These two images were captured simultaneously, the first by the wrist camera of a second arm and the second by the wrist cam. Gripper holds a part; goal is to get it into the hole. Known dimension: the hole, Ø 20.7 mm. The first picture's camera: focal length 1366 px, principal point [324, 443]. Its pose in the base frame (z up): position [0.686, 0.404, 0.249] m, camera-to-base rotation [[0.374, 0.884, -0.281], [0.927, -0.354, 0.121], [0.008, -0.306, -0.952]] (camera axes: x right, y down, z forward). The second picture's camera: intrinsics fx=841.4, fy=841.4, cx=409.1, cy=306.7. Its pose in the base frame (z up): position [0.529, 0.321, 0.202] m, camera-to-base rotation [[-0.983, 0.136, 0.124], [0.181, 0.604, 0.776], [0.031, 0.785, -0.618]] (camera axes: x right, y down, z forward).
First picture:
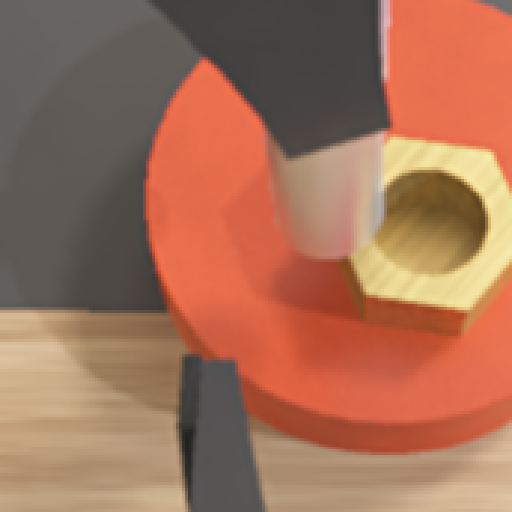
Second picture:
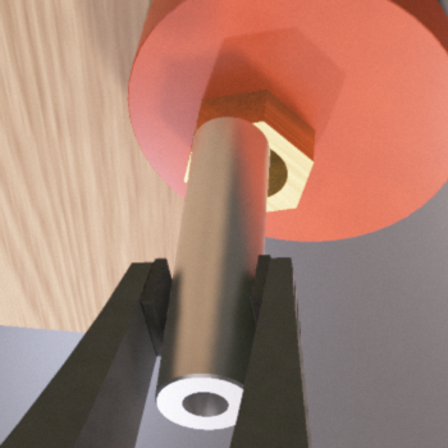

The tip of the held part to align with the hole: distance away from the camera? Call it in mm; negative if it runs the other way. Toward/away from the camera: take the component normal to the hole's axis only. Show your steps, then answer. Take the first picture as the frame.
The first picture: tip at [327, 210], hole at [429, 221]
The second picture: tip at [231, 147], hole at [248, 171]
Let g be the gap along the axis, d the offset away from the first picture's camera, and s the offset to the right in the first picture
s ≈ -17.1 mm
In the first picture it looks -1.0 mm out along the axis: 0.46 g + 0.88 d + 0.07 s = -1.0
In the second picture it looks -4.9 mm out along the axis: 0.69 g + 0.05 d + 0.73 s = -4.9
Solving: g = 11.4 mm, d = -5.7 mm
Answer: 5.7
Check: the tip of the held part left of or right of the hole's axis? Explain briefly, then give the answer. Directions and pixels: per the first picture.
Tip at [327, 210], hole at [429, 221]
Gap along the axis ≈ 11.3 mm
Pushed straight in, it lands at [327, 241]
Its miss has a component of 100.0 px left
Scale that way ≈ 5.83 px/mm
Offset = 100.0 / 5.83 = 17.2 mm
Answer: left
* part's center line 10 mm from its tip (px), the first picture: [326, 178]
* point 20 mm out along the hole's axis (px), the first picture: [439, 163]
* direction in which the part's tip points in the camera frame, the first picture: [0.03, 0.34, 0.94]
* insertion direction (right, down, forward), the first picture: [-0.01, 0.31, 0.95]
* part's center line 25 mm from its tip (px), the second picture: [224, 221]
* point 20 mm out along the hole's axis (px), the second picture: [241, 227]
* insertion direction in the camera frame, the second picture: [-0.03, -0.79, 0.62]
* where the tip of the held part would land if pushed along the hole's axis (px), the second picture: [236, 116]
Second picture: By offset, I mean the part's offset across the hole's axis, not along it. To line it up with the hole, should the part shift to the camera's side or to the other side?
the other side
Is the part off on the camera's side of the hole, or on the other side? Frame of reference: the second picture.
the camera's side
